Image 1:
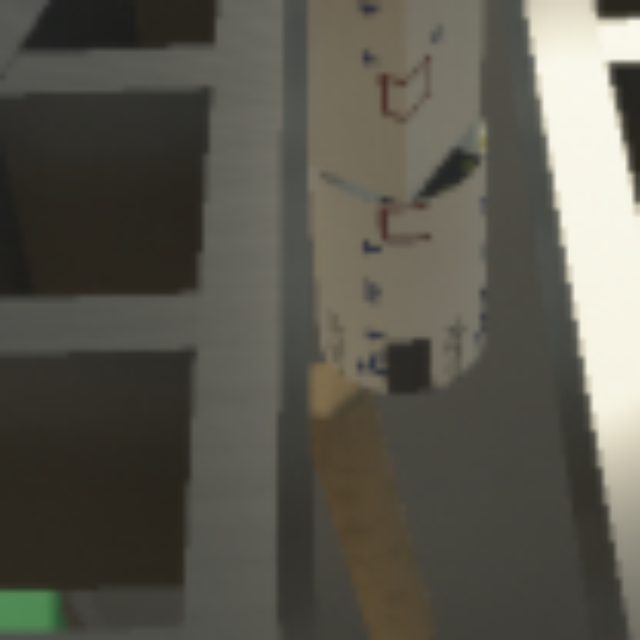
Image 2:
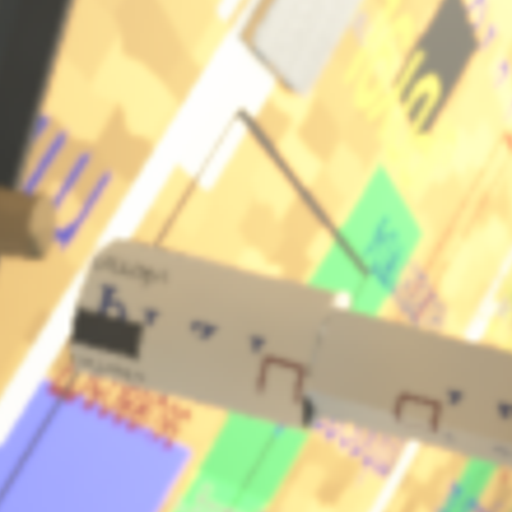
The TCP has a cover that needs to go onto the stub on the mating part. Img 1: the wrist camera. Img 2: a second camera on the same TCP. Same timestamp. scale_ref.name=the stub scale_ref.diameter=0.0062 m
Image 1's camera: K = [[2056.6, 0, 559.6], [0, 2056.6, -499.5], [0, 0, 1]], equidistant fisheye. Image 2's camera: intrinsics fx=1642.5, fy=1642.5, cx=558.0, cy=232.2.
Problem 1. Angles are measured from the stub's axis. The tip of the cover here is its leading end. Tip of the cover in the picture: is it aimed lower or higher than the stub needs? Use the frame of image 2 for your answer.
higher
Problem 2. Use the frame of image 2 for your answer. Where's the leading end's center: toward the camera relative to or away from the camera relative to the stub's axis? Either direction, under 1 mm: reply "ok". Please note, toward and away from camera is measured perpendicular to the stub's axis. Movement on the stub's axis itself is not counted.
Away
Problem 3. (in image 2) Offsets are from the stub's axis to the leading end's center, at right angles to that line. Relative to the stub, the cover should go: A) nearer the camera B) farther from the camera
A
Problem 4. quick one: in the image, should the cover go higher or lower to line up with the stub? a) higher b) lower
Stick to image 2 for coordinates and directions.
a
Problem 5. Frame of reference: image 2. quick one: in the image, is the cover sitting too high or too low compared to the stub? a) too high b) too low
b
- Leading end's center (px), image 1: (401, 333)
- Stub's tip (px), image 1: (331, 388)
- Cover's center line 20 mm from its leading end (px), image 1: (396, 158)
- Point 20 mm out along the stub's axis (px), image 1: (284, 220)
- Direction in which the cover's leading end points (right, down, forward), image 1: [-0.03, 0.90, 0.44]
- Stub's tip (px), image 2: (43, 227)
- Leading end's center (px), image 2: (98, 303)
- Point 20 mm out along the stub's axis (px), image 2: (256, 251)
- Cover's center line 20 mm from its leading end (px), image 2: (305, 357)
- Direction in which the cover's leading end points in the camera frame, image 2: [-0.97, -0.24, 0.09]
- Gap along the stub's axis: 5.3 mm
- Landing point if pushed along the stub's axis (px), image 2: (43, 297)
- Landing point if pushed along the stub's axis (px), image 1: (411, 375)
